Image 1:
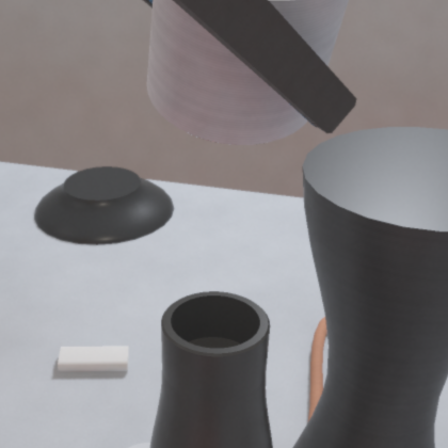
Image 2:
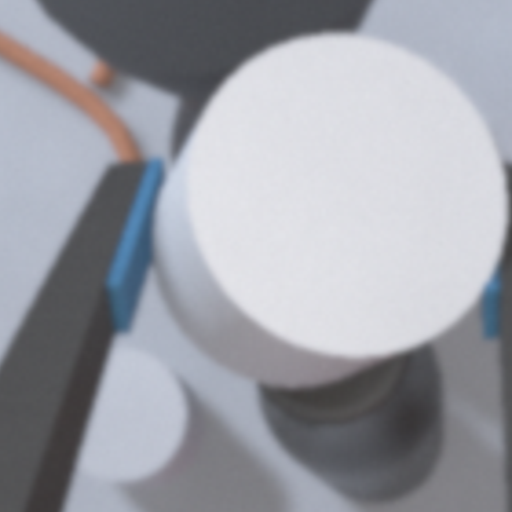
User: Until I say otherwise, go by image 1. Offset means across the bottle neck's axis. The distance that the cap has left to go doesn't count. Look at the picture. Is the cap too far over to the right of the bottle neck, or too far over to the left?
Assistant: right
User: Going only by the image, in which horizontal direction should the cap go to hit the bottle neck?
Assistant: Leftward
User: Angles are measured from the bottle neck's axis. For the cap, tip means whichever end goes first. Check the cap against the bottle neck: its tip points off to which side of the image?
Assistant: Left
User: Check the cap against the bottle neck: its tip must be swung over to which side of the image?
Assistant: Right
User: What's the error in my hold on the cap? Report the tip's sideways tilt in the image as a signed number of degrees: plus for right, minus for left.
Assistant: -7°
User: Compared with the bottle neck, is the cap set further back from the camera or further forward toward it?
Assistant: Further back
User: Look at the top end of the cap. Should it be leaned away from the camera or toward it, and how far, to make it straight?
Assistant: Away from the camera, 18 degrees
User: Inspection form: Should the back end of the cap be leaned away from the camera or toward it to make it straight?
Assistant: The back end should be leaned 18° away from the camera.
